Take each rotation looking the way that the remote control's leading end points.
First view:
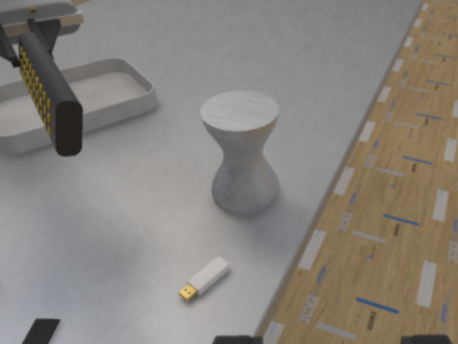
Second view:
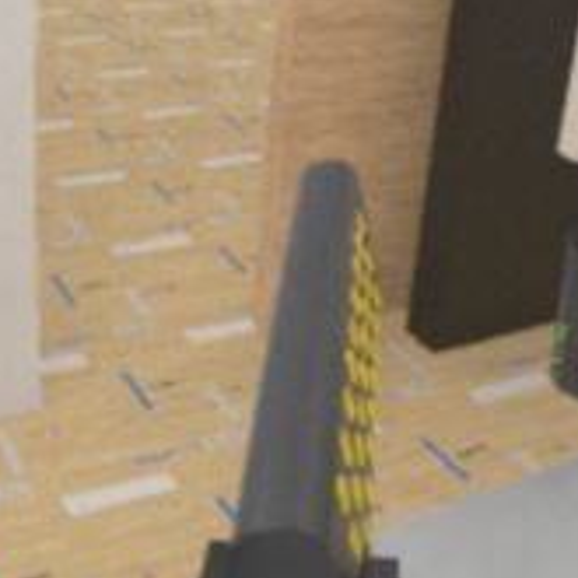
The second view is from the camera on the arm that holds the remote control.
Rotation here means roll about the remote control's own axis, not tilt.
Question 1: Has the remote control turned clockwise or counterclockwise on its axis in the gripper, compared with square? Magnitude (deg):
counterclockwise, 17 degrees
